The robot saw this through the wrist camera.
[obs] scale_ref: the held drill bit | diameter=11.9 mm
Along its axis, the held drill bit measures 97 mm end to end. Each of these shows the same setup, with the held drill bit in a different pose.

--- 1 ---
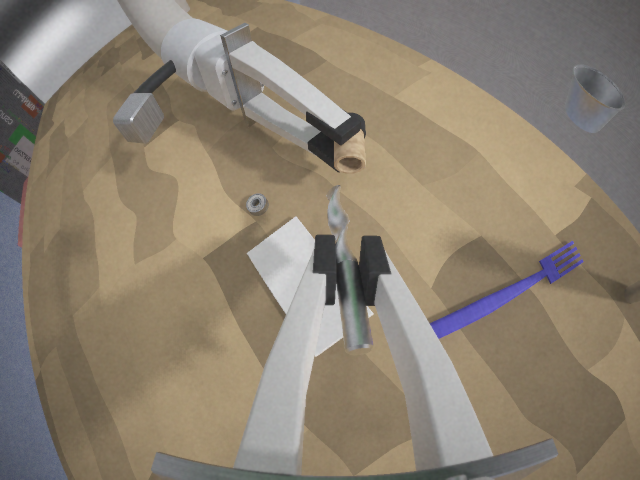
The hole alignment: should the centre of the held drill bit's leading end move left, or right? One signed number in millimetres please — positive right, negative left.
+10.3
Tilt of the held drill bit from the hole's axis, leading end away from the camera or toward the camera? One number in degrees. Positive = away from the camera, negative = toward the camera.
+17
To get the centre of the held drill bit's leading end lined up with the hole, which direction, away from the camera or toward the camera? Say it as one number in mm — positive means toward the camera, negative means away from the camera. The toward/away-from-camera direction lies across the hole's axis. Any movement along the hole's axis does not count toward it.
-2.1
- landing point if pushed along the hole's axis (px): (333, 163)

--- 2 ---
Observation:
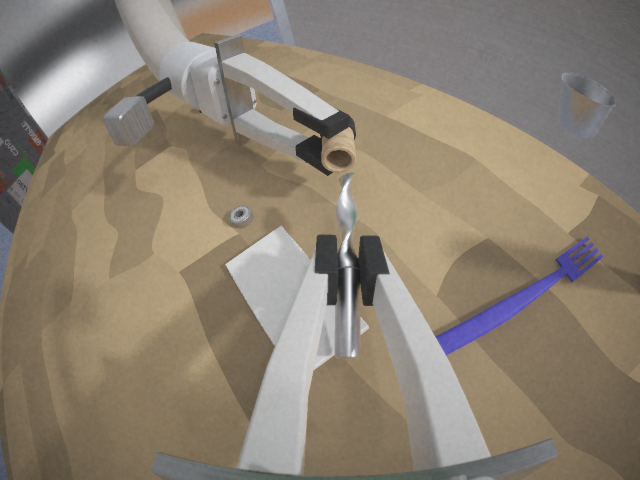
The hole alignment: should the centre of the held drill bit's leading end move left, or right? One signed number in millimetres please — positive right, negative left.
-4.2
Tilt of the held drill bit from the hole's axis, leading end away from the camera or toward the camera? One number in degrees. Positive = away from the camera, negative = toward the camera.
-13
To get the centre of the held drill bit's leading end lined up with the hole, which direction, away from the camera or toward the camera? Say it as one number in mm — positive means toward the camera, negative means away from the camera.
+0.7
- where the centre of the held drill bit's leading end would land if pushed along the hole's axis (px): (345, 161)

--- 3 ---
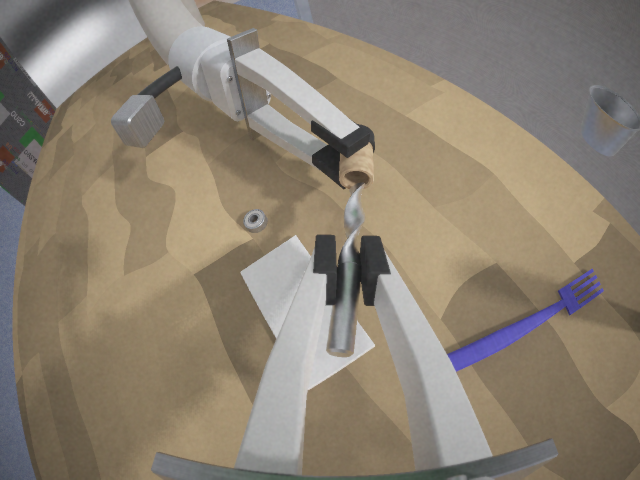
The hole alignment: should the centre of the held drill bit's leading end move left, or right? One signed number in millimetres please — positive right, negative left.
-0.6
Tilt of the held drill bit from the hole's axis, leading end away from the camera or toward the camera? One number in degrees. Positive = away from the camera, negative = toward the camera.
+7
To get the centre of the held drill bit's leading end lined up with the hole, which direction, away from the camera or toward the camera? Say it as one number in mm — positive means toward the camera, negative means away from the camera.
+4.3
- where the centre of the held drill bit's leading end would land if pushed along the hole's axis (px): (357, 184)

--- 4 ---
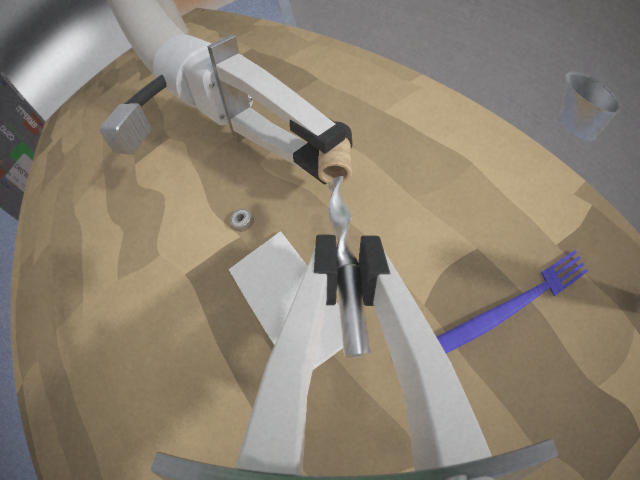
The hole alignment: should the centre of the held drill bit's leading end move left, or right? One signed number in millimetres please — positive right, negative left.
-0.4
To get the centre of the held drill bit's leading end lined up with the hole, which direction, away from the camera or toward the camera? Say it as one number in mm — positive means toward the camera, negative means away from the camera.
-5.1
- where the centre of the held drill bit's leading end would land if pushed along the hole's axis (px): (335, 169)
